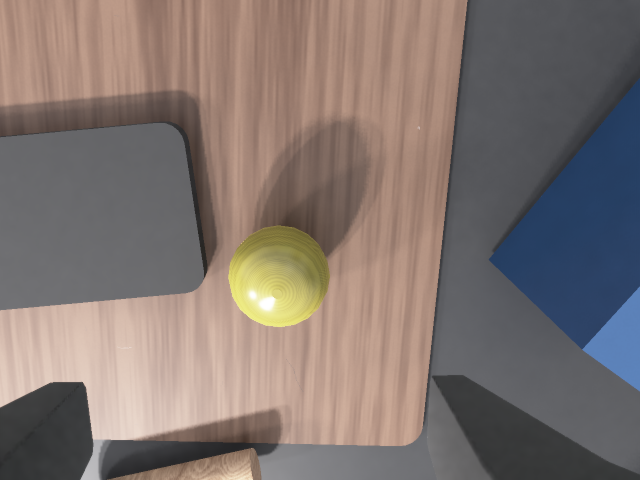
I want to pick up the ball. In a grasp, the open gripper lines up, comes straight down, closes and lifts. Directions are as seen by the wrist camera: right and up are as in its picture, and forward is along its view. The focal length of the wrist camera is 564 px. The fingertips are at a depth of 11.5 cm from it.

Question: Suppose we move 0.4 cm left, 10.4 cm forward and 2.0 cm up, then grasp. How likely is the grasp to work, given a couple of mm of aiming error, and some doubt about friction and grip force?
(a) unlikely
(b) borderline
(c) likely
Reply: b
